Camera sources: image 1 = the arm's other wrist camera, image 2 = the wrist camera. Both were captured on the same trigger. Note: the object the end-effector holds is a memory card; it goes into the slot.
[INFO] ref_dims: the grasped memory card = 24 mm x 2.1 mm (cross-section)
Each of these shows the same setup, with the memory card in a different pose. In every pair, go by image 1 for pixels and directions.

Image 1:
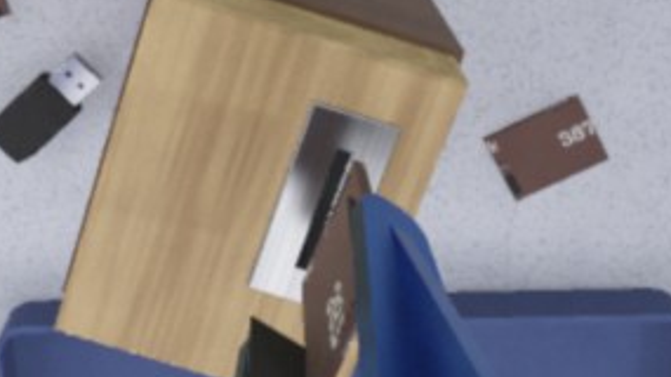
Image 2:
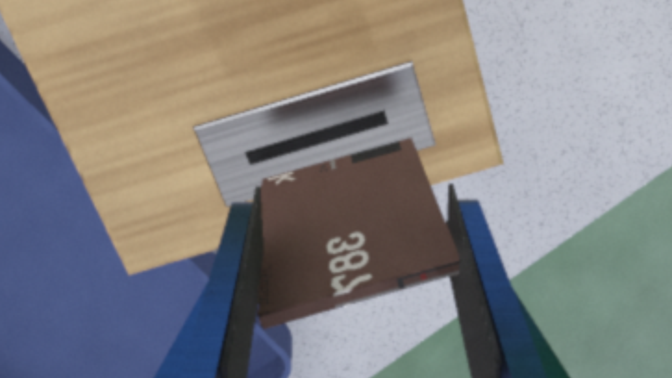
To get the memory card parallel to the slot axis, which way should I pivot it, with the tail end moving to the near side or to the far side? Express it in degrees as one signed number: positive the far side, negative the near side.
2.2
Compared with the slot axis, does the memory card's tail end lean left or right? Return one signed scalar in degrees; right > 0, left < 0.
0.7
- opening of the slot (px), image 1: [322, 211]
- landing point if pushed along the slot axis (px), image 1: [329, 195]

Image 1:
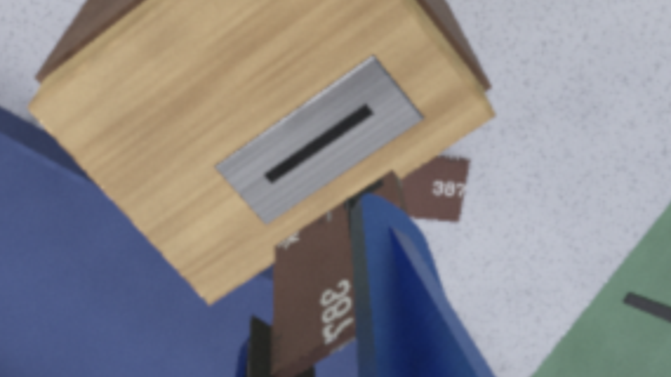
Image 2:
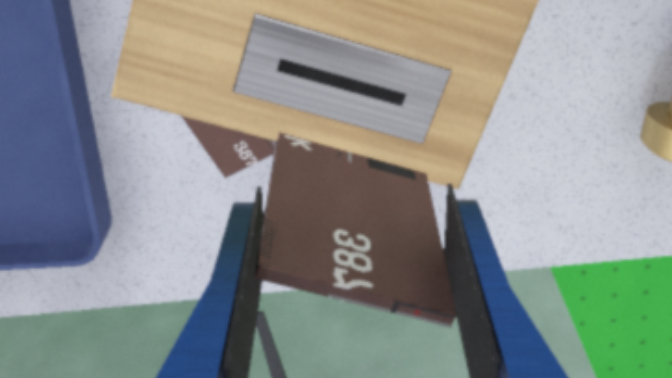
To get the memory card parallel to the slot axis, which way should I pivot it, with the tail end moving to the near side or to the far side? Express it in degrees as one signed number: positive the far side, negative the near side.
0.0
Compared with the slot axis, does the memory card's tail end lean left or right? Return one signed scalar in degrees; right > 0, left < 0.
0.0
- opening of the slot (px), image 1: [317, 144]
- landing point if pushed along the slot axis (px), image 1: [329, 143]

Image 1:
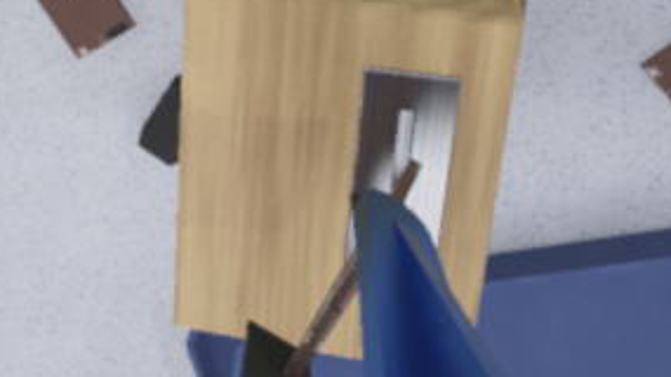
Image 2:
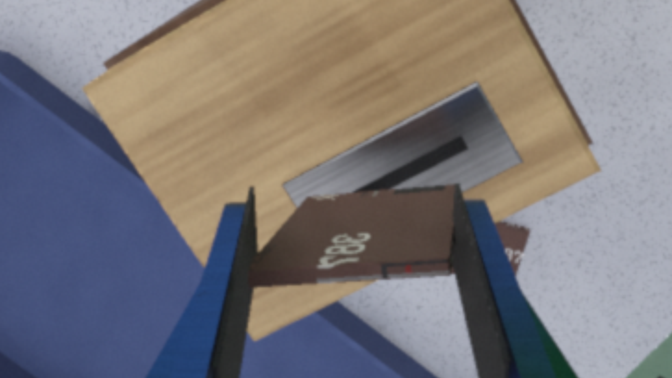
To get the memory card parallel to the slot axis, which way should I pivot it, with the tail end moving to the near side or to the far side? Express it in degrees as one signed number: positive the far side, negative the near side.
-0.6
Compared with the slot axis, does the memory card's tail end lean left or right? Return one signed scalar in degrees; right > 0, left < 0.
-11.2
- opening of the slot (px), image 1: [400, 176]
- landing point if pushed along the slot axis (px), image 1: [386, 184]

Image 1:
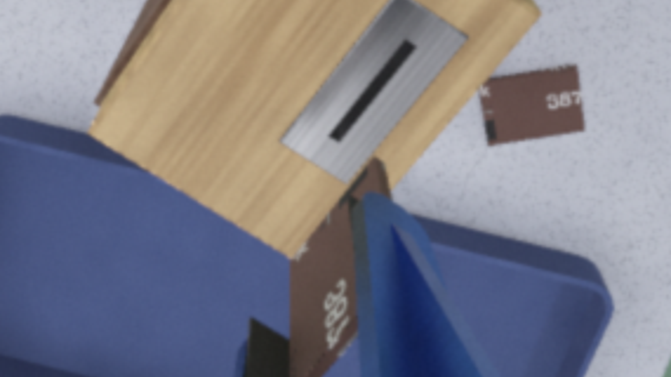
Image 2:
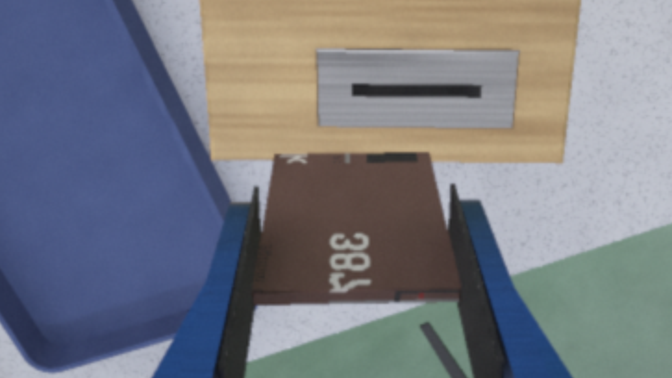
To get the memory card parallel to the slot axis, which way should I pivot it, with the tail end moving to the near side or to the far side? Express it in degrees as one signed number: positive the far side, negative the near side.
1.6
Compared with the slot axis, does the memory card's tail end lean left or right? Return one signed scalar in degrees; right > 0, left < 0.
2.1
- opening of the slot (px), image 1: [371, 92]
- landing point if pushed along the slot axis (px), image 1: [333, 135]

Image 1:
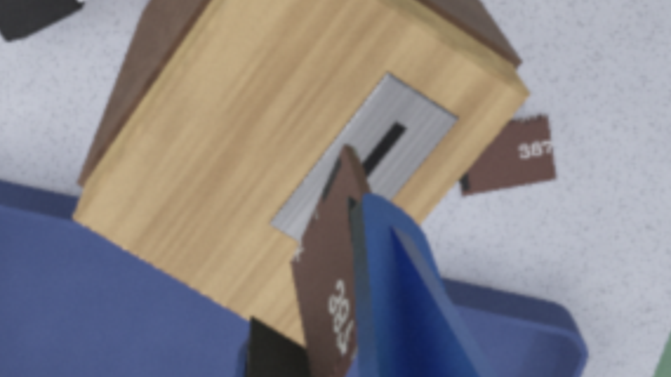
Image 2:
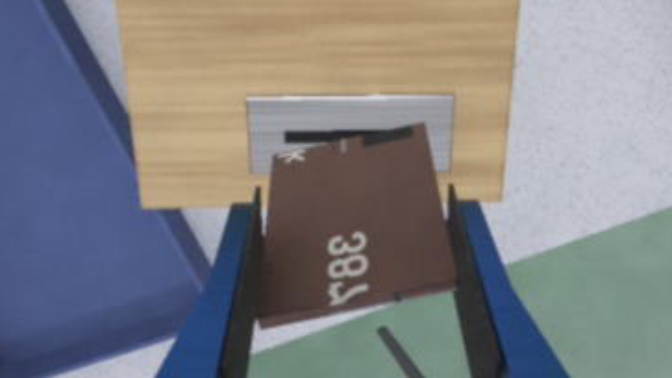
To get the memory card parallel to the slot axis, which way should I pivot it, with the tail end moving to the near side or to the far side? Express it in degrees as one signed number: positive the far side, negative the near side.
-3.5
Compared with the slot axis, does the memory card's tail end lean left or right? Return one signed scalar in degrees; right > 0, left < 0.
4.6
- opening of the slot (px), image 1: [362, 174]
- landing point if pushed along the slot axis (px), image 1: [315, 148]
